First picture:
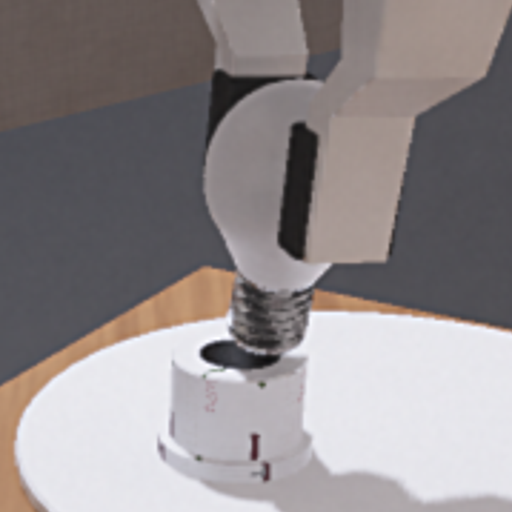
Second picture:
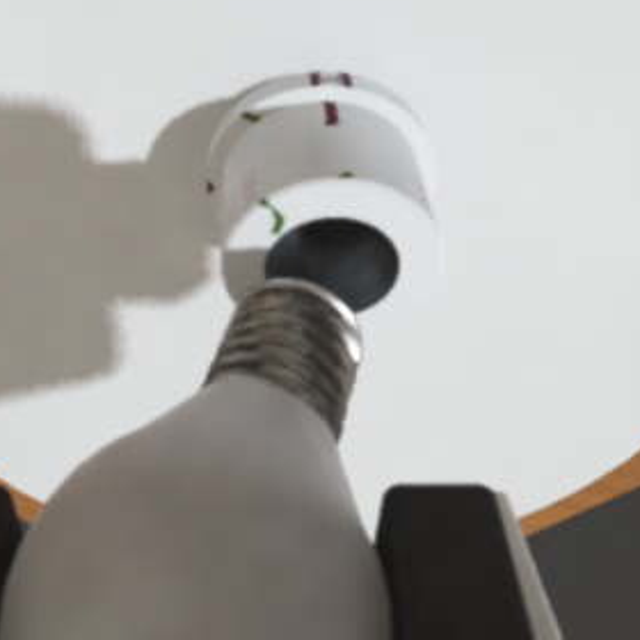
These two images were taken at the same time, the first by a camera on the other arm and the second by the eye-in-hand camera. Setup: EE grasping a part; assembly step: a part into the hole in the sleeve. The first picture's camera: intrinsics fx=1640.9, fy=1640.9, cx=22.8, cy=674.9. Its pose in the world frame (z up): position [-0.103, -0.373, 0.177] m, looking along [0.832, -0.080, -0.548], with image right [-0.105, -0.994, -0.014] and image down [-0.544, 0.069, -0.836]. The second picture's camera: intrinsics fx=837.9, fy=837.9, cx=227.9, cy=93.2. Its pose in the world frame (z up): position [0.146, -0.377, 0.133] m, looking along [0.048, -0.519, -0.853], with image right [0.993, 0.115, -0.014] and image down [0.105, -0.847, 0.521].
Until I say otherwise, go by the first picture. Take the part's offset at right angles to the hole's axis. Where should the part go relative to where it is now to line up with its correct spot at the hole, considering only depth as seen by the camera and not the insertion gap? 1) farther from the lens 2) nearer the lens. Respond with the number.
1

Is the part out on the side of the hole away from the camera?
No

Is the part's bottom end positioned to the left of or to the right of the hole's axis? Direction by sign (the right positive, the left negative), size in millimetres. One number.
4.2

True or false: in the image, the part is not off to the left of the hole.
True

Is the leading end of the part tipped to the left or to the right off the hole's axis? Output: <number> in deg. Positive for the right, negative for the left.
-5

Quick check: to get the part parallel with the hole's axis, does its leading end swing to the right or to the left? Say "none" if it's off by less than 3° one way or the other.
right

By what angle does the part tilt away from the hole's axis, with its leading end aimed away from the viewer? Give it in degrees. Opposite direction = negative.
17
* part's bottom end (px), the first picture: (266, 331)
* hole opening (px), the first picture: (239, 353)
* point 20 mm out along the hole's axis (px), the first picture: (246, 242)
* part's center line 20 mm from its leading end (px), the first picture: (283, 233)
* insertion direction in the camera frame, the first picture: [0.01, 0.84, 0.55]
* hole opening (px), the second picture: (331, 269)
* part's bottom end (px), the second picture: (299, 327)
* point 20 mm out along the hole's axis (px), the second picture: (352, 431)
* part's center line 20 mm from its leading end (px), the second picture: (241, 494)
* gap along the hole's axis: 5.2 mm
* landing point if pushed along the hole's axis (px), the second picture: (296, 290)
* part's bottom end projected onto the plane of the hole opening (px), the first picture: (264, 359)
